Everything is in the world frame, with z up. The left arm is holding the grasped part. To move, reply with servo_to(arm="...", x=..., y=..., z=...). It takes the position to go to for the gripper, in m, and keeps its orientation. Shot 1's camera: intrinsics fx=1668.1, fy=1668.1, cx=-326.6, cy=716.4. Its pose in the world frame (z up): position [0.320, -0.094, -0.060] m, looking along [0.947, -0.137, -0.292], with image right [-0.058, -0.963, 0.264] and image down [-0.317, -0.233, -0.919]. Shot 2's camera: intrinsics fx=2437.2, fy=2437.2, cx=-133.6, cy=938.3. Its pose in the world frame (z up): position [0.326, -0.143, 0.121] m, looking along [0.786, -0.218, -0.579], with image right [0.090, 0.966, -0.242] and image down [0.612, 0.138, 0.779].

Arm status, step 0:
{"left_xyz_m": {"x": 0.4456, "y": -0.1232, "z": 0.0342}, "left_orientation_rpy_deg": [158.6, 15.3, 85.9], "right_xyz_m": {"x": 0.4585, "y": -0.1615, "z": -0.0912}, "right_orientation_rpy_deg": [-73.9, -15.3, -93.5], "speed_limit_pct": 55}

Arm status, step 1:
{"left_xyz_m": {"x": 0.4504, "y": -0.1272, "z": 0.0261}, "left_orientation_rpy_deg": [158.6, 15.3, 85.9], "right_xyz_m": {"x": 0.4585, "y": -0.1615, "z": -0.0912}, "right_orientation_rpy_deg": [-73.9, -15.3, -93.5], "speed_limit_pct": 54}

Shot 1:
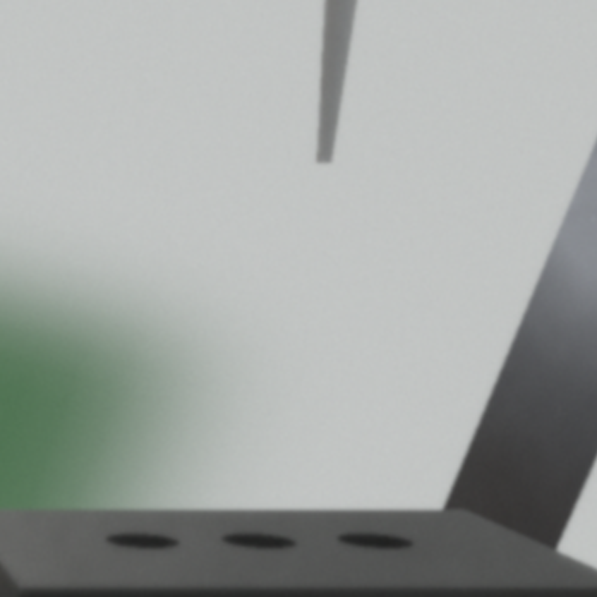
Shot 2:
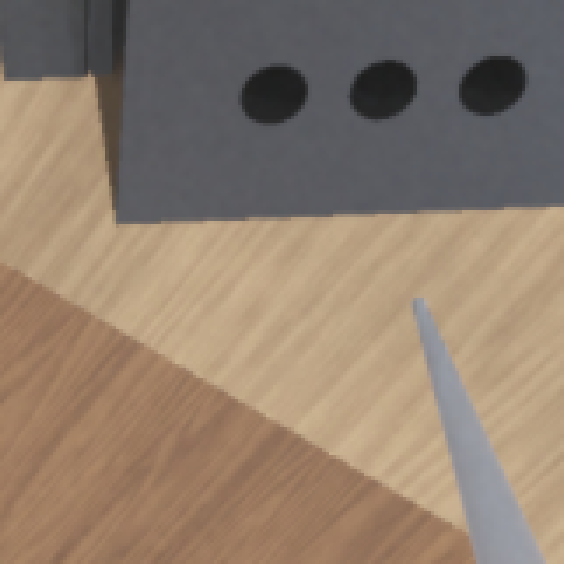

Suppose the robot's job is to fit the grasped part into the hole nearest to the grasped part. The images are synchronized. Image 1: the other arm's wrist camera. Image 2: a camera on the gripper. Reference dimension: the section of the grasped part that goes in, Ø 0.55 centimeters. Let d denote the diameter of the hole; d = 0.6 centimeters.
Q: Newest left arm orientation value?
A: [158.6, 15.3, 85.9]
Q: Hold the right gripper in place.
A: servo_to(arm="right", x=0.4585, y=-0.1615, z=-0.0912)
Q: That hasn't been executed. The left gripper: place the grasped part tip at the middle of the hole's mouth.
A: servo_to(arm="left", x=0.4505, y=-0.1334, z=-0.0032)
